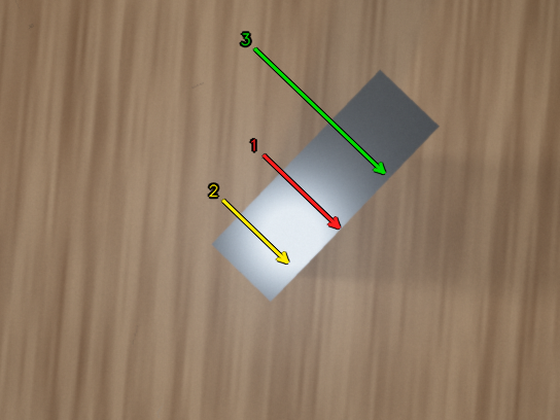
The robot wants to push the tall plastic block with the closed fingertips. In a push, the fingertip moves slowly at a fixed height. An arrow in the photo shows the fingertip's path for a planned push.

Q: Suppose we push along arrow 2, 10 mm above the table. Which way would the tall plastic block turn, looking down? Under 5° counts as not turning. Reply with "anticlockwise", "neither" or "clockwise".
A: anticlockwise
